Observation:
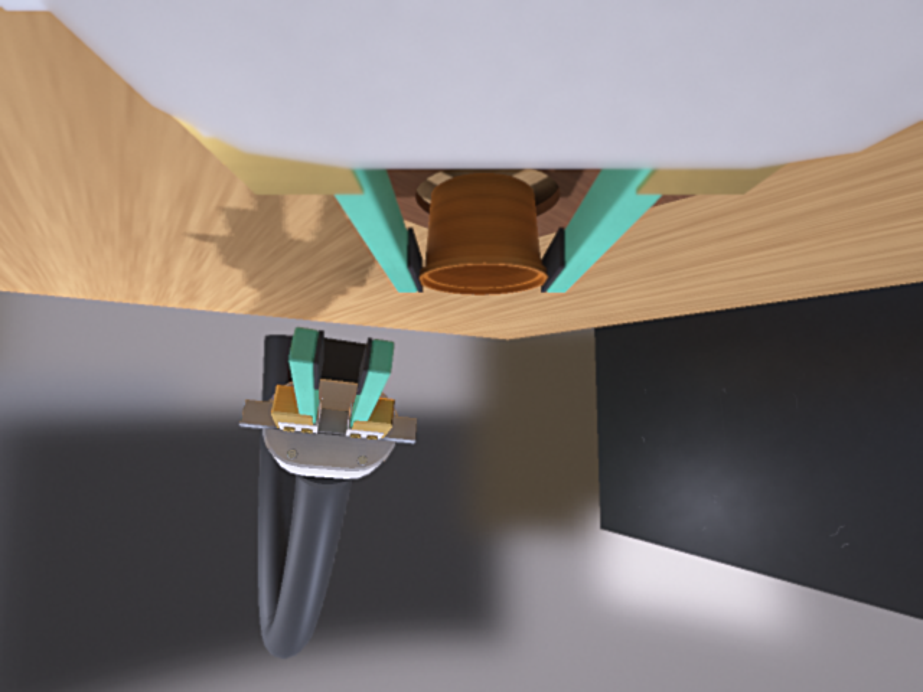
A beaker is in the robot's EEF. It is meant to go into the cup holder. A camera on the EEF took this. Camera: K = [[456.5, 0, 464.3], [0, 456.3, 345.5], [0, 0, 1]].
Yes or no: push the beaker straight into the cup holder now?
Yes. It's lined up and straight, so push it straight in.

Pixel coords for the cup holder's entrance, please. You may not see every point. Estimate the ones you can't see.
[487, 199]

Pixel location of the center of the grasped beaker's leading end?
[482, 197]

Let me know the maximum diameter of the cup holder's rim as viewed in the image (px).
144 px

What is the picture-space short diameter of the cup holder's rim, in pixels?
62 px

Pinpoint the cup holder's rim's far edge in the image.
[487, 225]

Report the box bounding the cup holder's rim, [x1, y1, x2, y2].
[415, 163, 559, 225]

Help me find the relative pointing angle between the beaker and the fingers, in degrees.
90°

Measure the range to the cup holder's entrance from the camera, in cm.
14.9 cm

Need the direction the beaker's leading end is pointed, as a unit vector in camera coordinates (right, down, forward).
[0.00, -0.99, 0.10]

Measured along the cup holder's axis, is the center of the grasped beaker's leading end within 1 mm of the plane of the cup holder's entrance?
Yes

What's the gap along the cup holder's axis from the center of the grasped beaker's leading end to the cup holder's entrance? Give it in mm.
0 mm

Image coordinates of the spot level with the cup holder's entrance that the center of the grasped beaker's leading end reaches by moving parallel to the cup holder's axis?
[482, 196]
